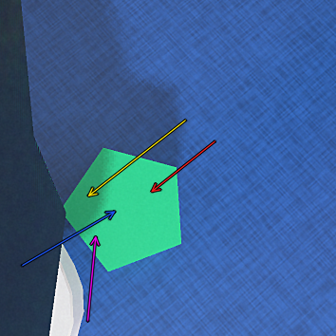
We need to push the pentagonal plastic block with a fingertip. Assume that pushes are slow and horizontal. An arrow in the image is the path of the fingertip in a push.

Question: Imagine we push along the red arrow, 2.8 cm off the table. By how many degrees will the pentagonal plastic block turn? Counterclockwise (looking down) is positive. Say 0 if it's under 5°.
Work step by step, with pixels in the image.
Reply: The push goes from (214, 141) to (152, 191).
In the image, it goes mostly left.
The center of mass is at (125, 214).
The push's line passes through the center of mass.
Pushing left, through the center of mass, slides it with almost no turn.
Answer: 0
